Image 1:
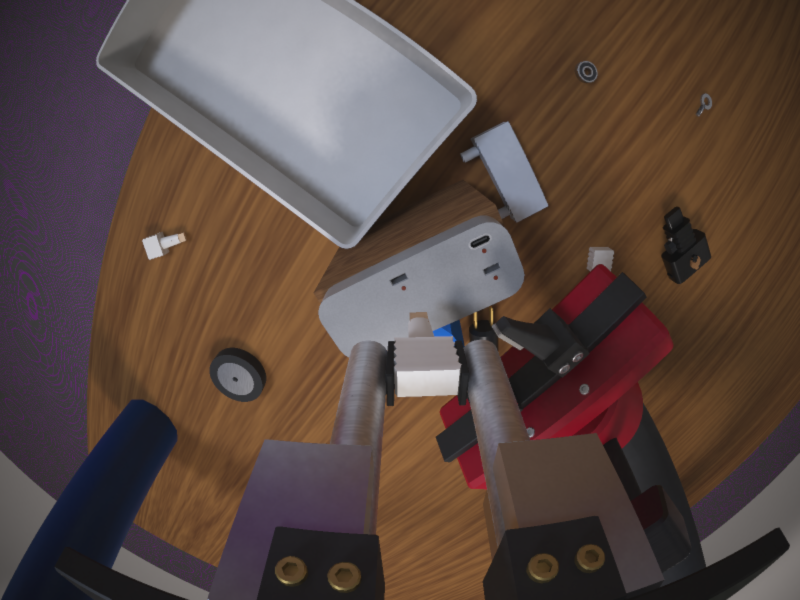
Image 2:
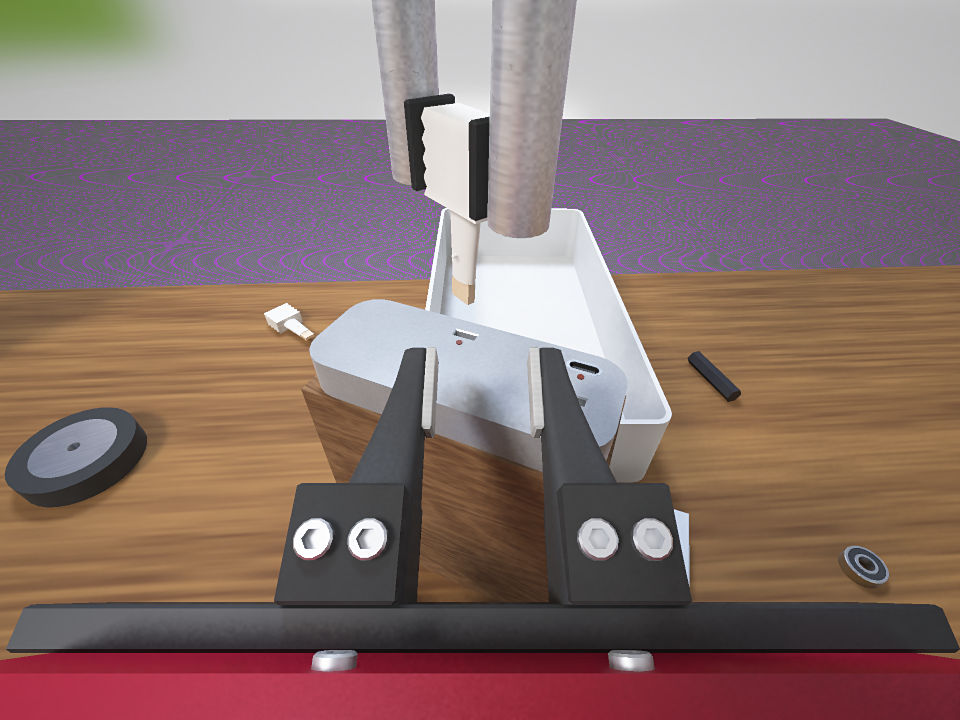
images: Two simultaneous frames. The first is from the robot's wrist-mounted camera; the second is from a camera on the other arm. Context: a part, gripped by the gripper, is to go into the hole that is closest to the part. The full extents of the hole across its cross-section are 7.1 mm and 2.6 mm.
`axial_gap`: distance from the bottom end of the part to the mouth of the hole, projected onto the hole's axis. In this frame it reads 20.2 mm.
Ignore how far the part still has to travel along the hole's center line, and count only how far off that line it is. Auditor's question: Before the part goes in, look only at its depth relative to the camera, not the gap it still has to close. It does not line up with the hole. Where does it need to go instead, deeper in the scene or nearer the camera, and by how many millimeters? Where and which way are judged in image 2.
Deeper in the scene, 10.1 mm
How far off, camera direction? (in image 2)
10.1 mm too close to the camera.
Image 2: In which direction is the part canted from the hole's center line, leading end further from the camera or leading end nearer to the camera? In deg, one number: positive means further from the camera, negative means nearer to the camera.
+1
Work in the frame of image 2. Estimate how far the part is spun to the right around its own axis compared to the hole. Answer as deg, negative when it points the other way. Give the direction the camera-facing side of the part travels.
-27
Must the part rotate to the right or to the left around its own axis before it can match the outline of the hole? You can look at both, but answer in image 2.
right
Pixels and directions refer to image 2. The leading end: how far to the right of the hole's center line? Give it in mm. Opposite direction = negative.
-0.4
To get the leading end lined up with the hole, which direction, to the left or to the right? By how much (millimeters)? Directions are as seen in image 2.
right, 0.4 mm
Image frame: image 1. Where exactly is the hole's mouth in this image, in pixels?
[398, 279]
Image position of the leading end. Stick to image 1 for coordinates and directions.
[418, 314]
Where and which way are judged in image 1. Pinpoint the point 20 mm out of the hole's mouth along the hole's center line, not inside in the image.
[398, 299]
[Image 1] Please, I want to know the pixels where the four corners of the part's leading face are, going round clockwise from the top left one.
[409, 312], [426, 311], [426, 317], [409, 317]
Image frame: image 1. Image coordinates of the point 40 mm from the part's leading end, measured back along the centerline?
[427, 375]
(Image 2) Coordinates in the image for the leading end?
[463, 298]
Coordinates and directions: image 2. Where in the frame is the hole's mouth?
[465, 334]
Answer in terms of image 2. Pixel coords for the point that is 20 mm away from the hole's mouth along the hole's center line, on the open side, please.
[464, 279]
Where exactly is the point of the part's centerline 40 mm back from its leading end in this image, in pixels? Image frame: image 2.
[467, 135]
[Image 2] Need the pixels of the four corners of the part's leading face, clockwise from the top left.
[452, 293], [458, 291], [474, 302], [467, 305]
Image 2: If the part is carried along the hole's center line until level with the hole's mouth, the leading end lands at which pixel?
[464, 355]
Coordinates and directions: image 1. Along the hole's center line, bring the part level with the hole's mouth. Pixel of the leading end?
[416, 293]
